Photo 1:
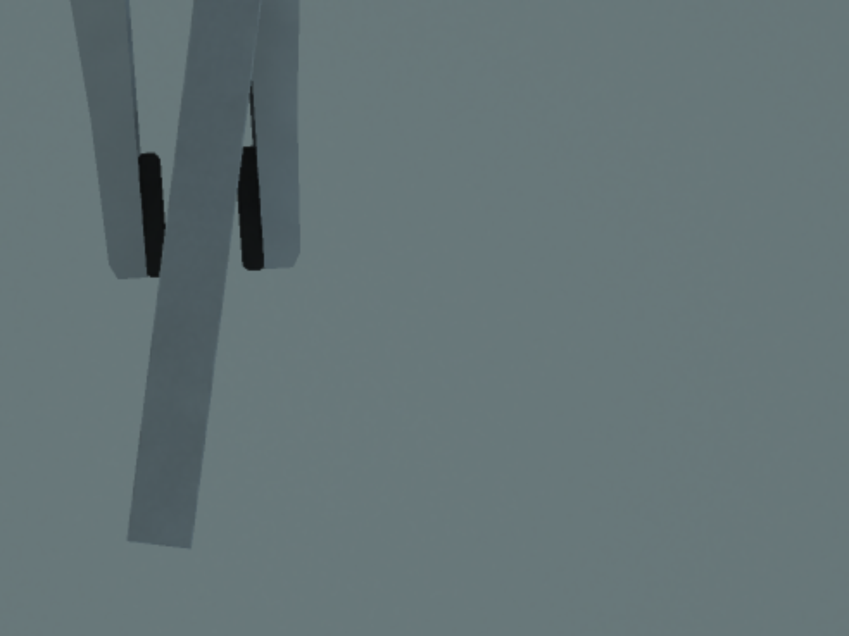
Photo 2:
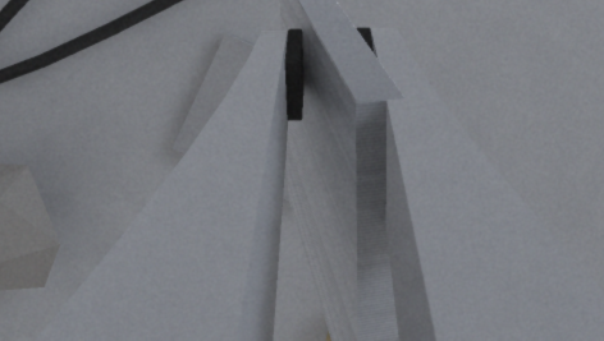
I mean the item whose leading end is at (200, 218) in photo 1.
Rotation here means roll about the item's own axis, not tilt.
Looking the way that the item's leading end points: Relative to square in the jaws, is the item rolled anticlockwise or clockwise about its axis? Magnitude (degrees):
Anticlockwise, 11°

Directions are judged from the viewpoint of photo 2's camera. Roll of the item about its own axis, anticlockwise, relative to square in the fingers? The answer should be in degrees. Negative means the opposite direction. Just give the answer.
11
